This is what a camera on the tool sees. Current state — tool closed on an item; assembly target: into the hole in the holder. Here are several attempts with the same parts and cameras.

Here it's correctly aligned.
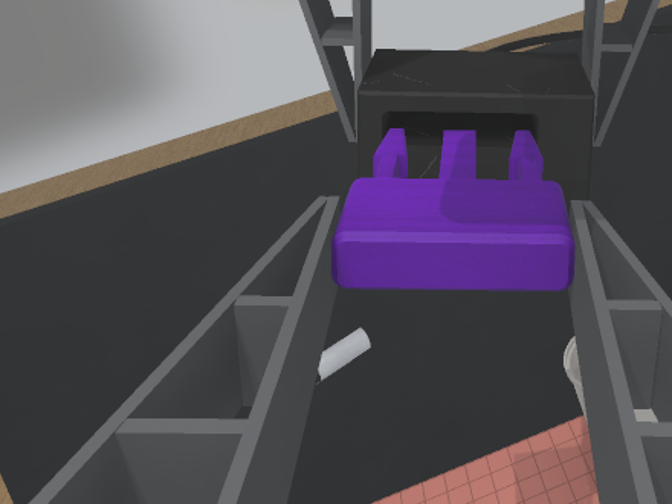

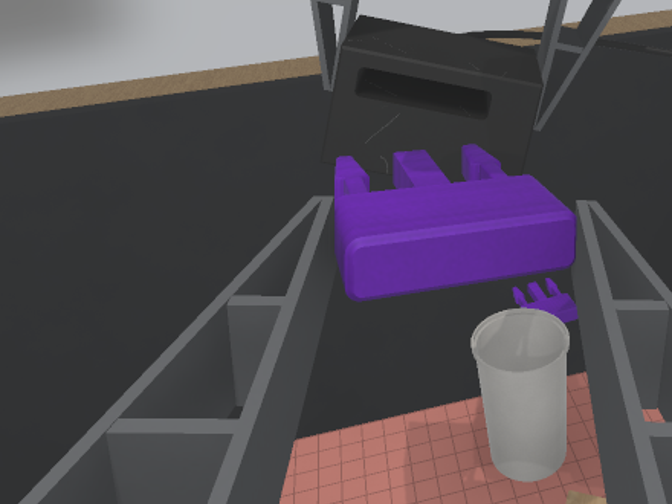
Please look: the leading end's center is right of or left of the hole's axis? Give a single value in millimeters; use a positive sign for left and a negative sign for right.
+0.2
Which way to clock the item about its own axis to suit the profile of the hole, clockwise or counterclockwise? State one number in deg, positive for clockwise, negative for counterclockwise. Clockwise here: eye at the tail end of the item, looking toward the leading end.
+10.4
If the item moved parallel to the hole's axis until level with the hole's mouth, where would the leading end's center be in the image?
(420, 104)

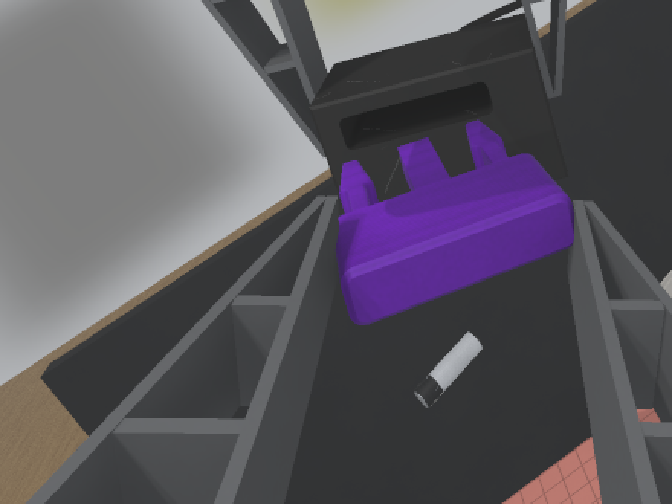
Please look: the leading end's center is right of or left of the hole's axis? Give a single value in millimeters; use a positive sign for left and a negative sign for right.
-1.4
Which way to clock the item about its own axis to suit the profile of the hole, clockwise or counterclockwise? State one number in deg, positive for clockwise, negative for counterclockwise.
-2.5
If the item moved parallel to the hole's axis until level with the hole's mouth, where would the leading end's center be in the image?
(420, 131)

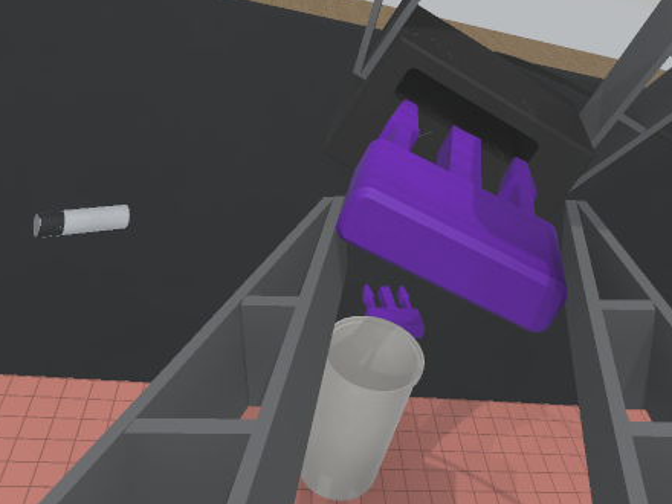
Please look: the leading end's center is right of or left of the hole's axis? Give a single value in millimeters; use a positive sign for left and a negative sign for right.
+1.9
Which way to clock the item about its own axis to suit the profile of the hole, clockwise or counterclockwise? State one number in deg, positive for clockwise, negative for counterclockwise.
+4.5
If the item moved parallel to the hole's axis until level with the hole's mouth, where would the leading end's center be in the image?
(458, 128)

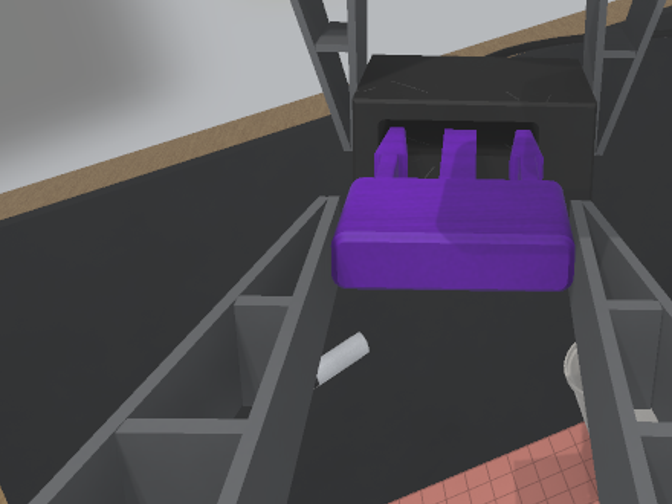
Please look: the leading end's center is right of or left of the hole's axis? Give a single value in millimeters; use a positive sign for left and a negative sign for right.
-0.4
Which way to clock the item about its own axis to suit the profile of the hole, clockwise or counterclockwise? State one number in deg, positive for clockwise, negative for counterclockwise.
0.0
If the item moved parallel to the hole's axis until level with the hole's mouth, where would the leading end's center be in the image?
(460, 137)

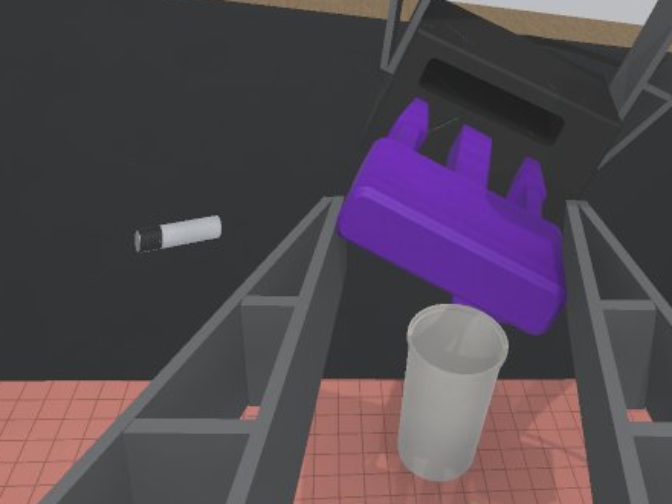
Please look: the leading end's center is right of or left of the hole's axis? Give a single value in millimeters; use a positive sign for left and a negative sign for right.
+4.0
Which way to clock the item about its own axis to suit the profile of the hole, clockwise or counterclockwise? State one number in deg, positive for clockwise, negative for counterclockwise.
-1.9
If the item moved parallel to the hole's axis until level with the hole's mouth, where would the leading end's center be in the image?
(472, 115)

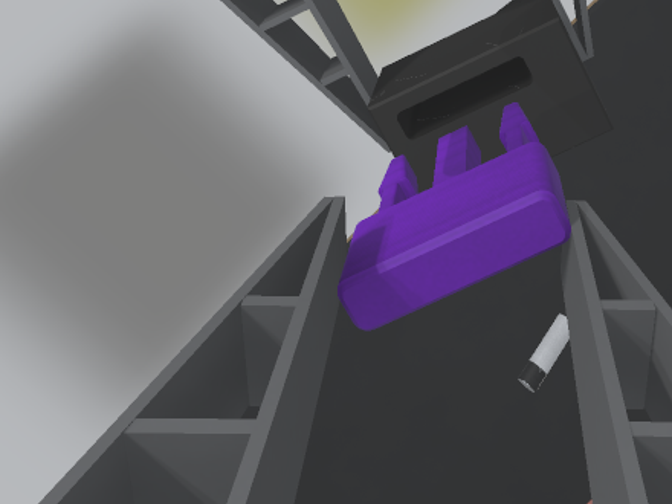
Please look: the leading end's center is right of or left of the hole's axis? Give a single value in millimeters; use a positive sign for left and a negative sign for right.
+0.6
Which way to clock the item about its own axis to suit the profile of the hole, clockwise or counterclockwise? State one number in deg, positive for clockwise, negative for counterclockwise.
0.0
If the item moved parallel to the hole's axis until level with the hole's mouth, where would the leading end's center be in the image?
(462, 99)

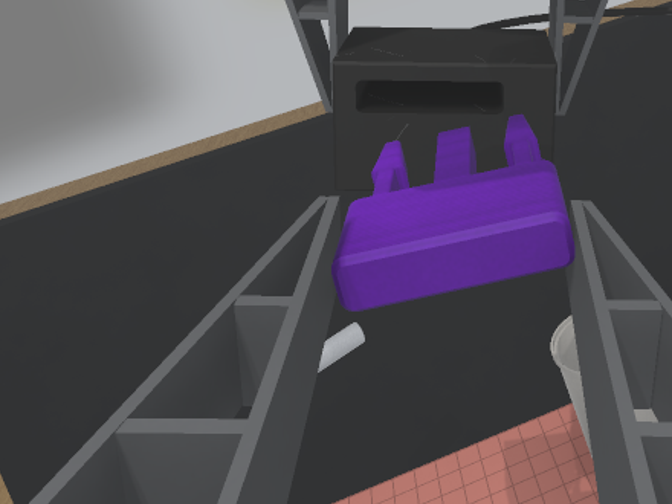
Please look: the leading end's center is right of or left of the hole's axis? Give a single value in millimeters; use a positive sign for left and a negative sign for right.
-6.5
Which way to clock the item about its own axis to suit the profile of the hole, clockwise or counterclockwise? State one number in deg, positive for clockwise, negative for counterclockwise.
+13.3
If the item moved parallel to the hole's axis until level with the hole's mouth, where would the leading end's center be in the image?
(459, 111)
